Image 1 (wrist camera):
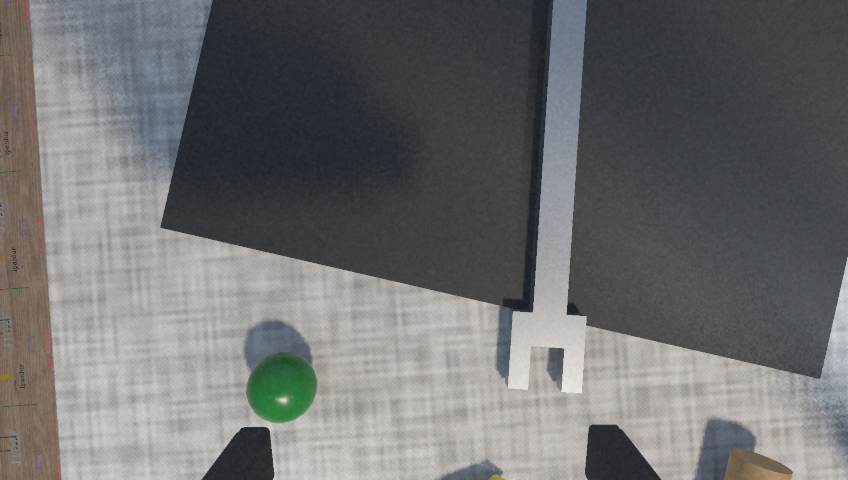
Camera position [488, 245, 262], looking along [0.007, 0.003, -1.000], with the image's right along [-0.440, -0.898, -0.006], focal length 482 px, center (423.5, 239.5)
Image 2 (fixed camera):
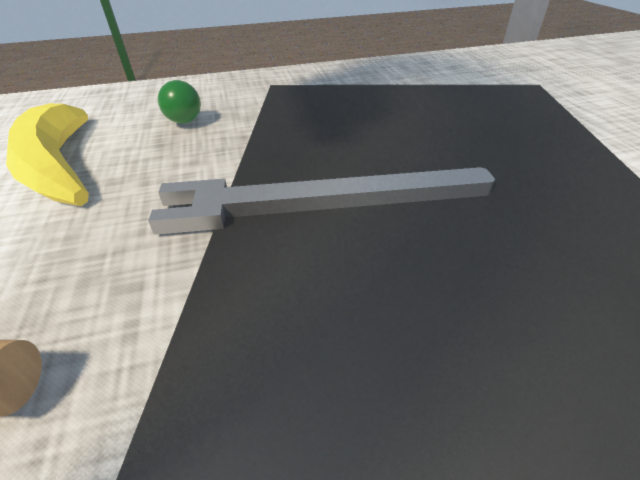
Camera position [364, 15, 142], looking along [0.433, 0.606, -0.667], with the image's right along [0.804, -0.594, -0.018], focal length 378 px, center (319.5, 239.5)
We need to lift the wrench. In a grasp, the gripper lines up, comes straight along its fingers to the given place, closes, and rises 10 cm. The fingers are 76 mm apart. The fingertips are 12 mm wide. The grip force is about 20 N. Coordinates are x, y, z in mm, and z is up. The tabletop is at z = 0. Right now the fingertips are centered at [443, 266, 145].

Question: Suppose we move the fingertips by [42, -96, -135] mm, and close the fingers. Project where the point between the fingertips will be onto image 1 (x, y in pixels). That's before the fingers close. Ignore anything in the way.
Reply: [557, 185]

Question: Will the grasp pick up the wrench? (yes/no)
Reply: yes
